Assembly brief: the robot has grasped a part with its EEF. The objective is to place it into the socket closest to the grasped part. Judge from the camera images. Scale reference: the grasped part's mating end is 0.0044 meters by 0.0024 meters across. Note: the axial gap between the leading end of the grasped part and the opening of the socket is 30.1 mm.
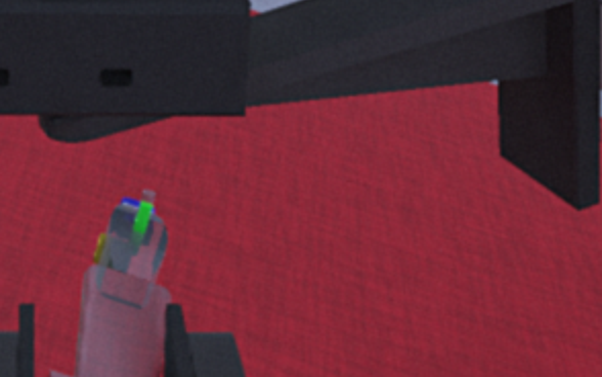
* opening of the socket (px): x=116, y=77
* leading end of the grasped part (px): x=137, y=206
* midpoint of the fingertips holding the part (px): x=99, y=363
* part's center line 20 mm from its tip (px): x=128, y=279
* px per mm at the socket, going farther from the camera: 6.0
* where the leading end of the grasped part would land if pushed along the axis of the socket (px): x=120, y=97

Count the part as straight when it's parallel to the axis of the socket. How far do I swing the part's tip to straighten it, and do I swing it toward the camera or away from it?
10°, toward the camera

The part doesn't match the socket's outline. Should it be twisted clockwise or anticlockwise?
anticlockwise

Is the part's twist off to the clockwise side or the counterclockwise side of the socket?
clockwise

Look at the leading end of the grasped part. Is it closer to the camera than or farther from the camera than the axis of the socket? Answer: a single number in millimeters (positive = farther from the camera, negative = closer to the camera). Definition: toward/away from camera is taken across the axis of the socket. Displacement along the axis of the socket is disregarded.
3
